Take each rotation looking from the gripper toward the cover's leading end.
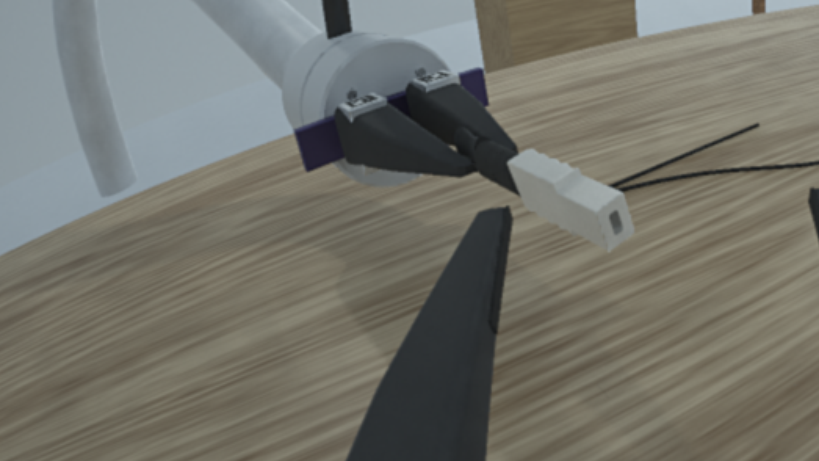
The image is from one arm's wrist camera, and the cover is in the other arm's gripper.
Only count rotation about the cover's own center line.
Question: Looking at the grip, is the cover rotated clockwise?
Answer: Yes
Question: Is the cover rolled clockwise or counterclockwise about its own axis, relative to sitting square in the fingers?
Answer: Clockwise
